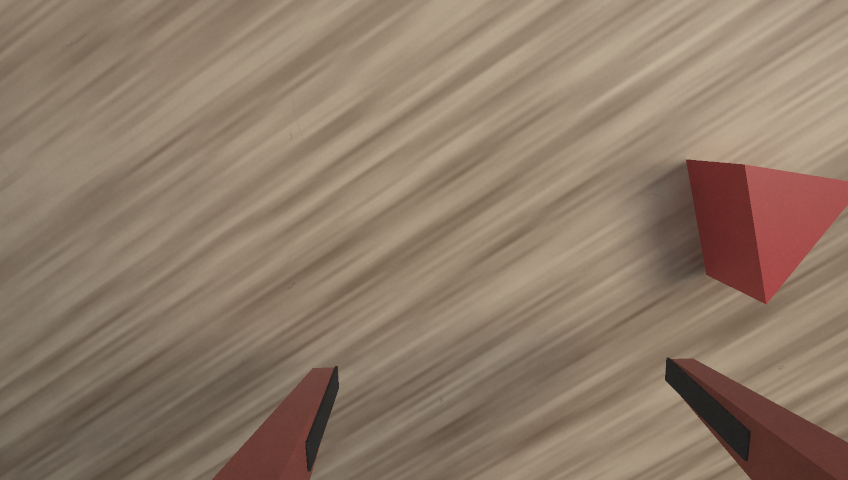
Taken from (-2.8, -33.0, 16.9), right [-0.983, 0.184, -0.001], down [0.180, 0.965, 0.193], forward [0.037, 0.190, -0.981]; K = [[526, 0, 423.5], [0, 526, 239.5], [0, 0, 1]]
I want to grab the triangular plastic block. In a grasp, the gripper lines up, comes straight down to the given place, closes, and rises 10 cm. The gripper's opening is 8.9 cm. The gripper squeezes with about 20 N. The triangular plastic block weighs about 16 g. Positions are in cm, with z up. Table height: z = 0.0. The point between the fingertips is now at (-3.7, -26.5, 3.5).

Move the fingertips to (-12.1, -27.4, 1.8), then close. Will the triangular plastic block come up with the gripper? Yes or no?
Yes

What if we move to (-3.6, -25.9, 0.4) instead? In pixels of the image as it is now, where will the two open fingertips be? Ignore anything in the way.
(353, 350) and (621, 344)

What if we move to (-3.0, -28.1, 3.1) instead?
(299, 319) and (624, 310)

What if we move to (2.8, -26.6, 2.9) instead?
(116, 401) and (425, 393)

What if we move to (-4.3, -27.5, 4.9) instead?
(342, 359) and (708, 350)

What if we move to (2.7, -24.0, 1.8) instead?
(166, 457) and (445, 450)

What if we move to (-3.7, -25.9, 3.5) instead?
(339, 395) and (663, 387)
